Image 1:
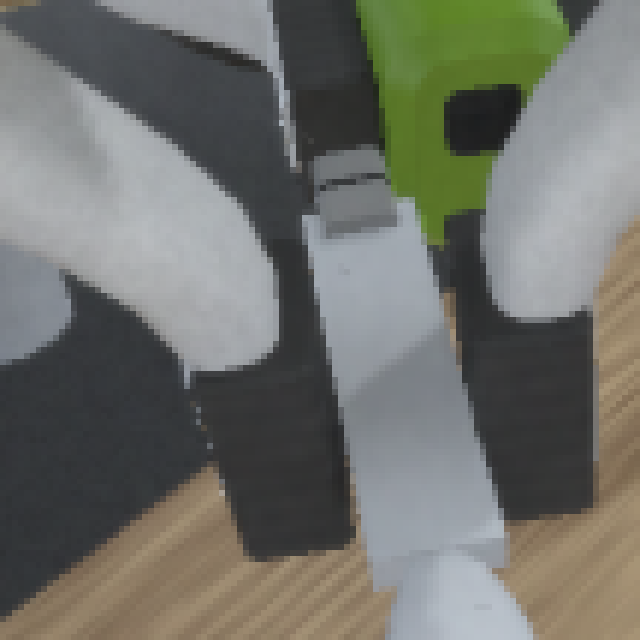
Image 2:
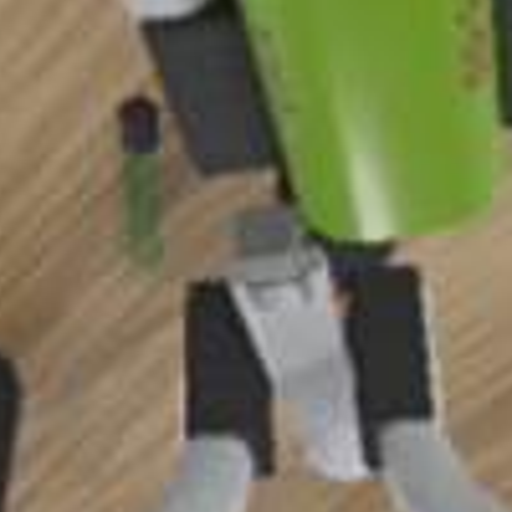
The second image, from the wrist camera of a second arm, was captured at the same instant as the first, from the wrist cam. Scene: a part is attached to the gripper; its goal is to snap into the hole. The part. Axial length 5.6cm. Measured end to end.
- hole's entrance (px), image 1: [485, 120]
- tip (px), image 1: [348, 178]
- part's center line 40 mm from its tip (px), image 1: [441, 570]
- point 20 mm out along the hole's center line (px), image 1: [541, 272]
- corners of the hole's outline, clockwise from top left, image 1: [444, 93], [523, 82], [524, 146], [448, 157]
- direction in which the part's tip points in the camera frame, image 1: [-0.18, -0.77, 0.61]
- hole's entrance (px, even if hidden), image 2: [393, 165]
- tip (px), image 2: [263, 230]
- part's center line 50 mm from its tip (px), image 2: [344, 453]
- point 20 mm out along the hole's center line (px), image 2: [416, 286]
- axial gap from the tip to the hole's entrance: 5.7 mm
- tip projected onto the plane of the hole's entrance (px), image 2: [250, 194]
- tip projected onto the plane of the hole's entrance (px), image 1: [339, 138]

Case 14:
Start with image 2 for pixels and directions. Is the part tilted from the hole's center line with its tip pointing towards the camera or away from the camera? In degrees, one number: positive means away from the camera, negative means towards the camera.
0

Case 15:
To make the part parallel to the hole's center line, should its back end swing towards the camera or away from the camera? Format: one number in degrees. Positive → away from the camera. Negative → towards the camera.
0

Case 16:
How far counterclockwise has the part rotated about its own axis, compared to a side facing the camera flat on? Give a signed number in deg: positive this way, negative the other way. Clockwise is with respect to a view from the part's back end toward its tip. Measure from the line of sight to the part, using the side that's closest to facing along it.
+13
